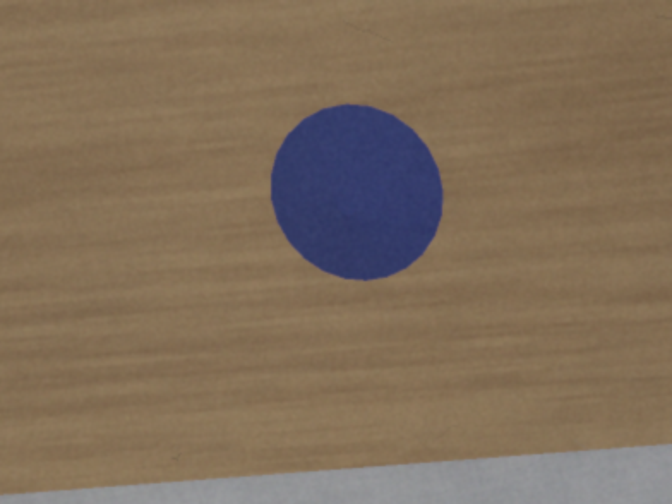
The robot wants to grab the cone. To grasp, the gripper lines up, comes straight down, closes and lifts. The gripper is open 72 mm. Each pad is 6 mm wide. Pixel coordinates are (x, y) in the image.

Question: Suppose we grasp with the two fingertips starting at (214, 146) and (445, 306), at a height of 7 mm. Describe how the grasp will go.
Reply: It slips out of the fingers as they lift.
